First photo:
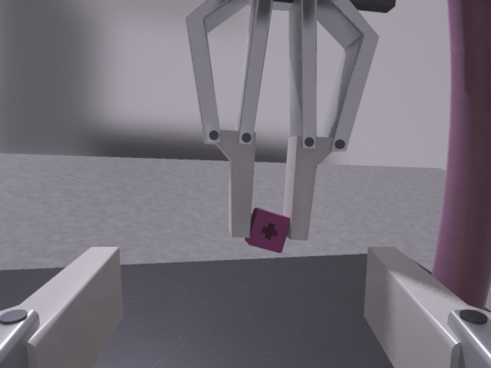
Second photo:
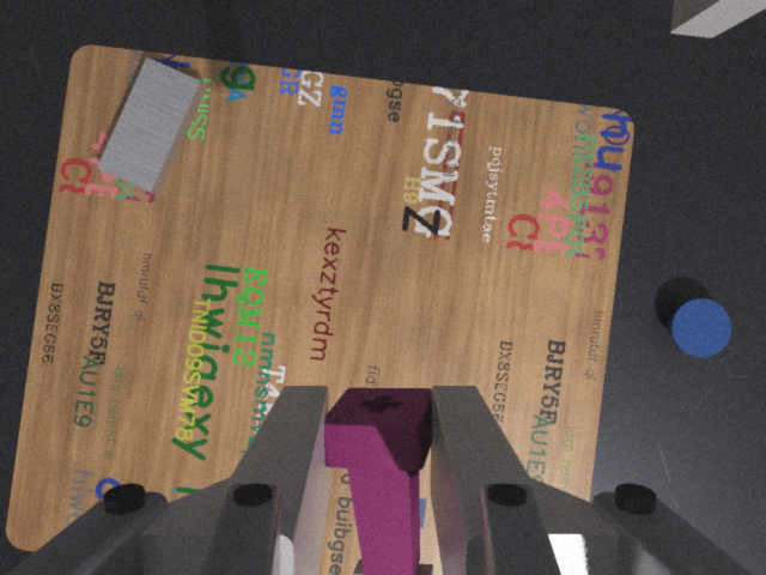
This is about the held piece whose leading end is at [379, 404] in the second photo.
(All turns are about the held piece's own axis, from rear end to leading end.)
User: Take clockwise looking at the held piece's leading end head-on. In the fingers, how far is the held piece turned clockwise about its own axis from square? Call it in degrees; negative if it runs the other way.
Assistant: +13.3
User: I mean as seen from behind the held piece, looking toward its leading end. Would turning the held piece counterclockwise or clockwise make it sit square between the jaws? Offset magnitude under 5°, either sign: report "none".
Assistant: Clockwise
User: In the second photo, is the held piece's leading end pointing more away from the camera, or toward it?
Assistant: Toward
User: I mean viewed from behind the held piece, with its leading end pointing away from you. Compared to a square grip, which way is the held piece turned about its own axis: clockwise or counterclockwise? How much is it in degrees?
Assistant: Counterclockwise, 13.3°
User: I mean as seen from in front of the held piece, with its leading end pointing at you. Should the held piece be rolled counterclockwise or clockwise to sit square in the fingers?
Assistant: Counterclockwise
